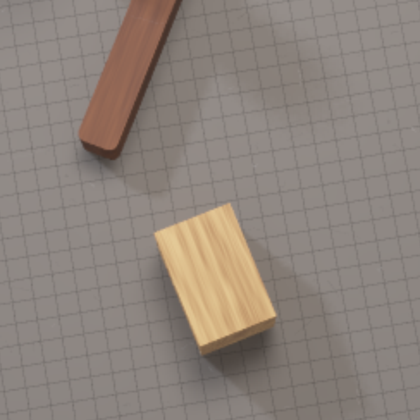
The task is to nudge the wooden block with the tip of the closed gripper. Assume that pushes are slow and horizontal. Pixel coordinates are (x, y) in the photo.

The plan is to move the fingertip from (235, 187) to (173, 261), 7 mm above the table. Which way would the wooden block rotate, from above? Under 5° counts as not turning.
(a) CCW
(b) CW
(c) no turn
a
